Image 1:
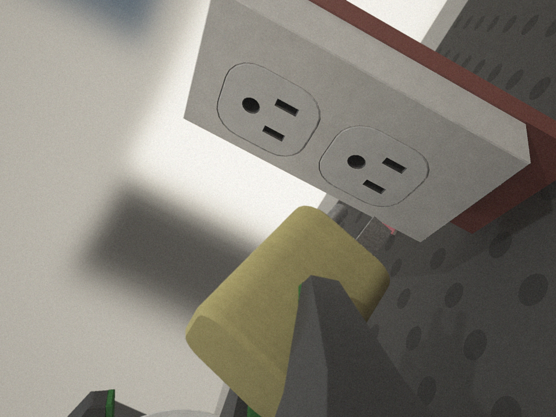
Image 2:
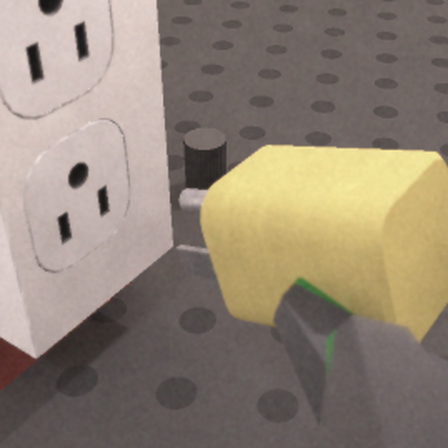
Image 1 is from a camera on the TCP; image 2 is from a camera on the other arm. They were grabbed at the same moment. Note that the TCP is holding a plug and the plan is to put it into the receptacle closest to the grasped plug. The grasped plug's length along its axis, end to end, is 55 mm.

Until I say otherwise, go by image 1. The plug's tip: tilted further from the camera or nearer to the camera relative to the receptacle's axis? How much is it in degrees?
Further, 6°

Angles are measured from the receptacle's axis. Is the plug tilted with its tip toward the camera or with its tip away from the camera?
It's tilted 6° with its tip away from the camera.

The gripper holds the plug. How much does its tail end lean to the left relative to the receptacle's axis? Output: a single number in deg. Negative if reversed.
18

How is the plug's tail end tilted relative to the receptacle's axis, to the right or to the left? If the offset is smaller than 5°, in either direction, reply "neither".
Left

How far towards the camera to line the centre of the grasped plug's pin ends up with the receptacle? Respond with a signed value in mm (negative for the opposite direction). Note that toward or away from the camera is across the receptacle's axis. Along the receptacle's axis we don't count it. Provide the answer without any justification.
-5.1

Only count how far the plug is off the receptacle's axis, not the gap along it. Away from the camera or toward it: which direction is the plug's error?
Toward the camera.

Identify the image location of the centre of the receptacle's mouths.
[371, 169]

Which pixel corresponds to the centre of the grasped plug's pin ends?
[357, 222]

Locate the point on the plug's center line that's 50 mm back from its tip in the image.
[251, 355]

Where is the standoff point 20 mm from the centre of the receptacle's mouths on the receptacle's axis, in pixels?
[360, 211]

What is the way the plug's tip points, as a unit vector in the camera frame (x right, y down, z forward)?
[0.58, -0.56, 0.60]

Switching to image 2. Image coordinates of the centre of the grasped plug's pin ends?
[193, 223]

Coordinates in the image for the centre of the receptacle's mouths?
[81, 196]

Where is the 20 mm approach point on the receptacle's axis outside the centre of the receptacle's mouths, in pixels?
[148, 227]

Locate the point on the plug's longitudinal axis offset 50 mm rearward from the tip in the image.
[401, 250]

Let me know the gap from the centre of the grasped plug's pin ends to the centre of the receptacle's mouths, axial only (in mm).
28.9 mm

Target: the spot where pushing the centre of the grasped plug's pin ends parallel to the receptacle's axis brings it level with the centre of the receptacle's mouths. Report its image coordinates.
[94, 179]

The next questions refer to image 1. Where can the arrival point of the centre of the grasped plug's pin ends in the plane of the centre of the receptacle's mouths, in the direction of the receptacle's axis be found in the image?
[372, 158]

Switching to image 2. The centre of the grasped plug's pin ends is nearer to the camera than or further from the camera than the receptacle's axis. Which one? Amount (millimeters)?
Further, 1.6 mm

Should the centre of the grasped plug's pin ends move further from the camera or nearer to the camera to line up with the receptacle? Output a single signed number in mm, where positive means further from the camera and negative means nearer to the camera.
-1.6
